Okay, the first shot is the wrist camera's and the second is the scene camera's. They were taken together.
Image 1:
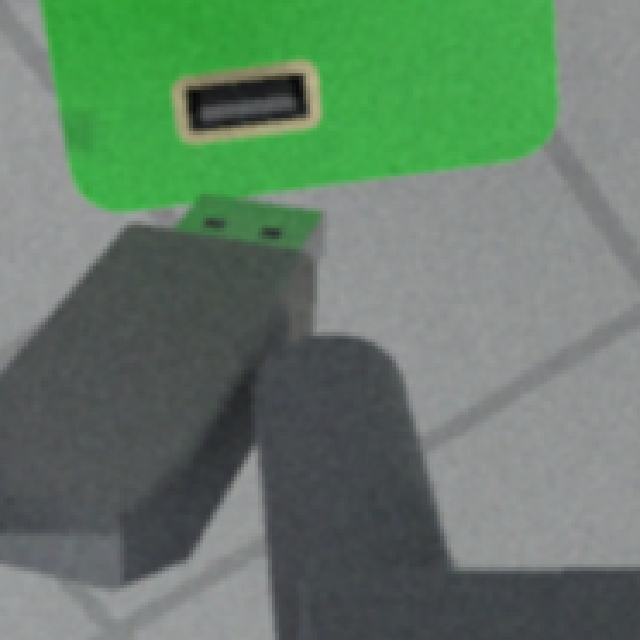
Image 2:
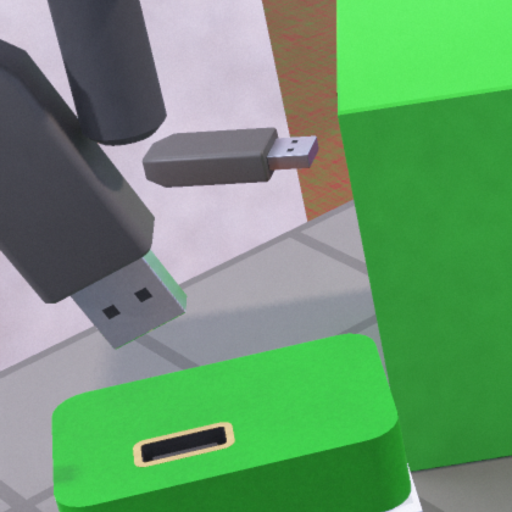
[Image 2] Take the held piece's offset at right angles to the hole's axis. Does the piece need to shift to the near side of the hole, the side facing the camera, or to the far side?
far
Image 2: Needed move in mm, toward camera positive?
-3.2 mm
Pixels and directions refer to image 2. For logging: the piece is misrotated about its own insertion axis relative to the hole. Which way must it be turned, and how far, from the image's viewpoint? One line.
counterclockwise 8 degrees
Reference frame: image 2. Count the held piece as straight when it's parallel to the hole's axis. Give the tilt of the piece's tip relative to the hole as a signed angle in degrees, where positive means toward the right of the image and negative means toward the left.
+22°
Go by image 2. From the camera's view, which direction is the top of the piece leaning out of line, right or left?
Left
